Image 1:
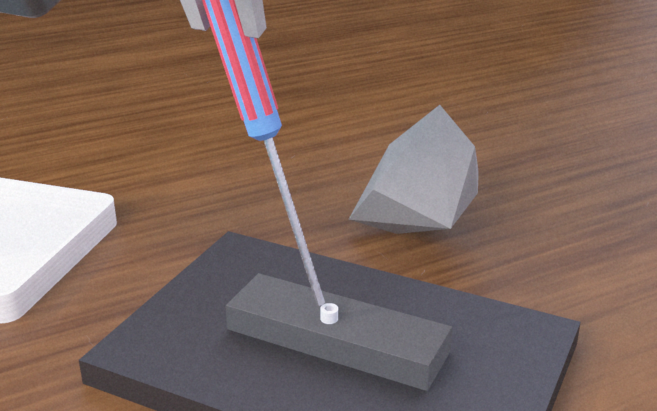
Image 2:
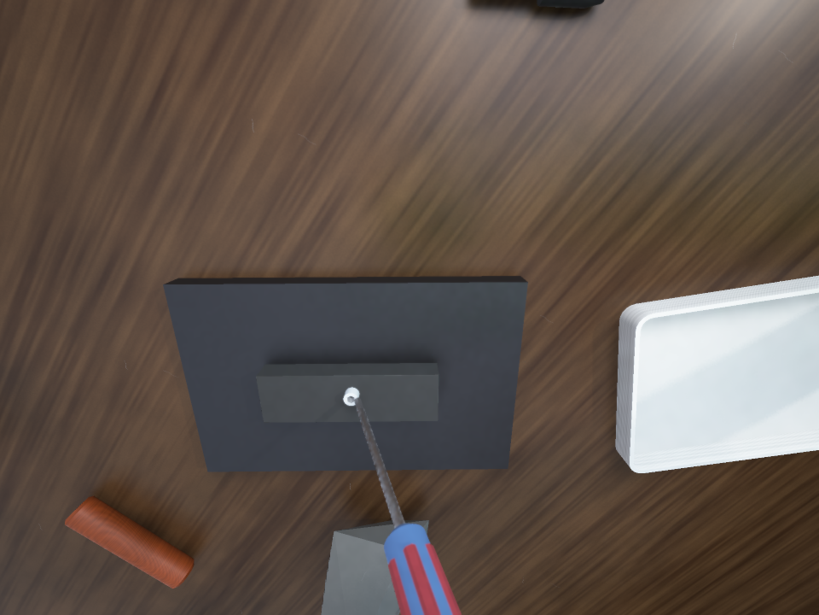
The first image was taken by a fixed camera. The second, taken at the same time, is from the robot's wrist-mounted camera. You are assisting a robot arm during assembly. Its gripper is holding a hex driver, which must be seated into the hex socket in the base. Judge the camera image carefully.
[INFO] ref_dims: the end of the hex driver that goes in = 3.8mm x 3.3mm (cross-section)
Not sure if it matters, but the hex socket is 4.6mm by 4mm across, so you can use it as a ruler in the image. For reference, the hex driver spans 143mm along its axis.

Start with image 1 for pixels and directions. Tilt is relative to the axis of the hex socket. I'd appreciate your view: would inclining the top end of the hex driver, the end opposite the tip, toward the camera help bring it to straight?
Yes
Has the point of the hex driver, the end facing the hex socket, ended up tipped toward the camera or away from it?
Toward the camera
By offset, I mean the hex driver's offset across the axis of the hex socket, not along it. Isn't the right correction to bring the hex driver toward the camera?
Yes
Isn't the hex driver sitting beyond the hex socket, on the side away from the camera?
Yes
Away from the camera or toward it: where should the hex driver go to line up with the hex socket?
Toward it
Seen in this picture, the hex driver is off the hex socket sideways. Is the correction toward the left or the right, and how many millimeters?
Toward the right, 3.6 mm
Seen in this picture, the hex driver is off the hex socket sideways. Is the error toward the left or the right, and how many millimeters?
Toward the left, 3.6 mm
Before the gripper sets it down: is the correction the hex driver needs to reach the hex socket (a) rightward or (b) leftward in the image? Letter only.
a
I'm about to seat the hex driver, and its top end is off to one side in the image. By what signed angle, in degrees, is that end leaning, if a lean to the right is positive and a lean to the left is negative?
-16°
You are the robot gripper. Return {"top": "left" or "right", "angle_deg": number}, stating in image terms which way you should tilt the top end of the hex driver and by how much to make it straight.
{"top": "right", "angle_deg": 16}
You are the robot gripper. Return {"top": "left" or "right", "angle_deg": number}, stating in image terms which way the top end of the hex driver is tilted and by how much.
{"top": "left", "angle_deg": 16}
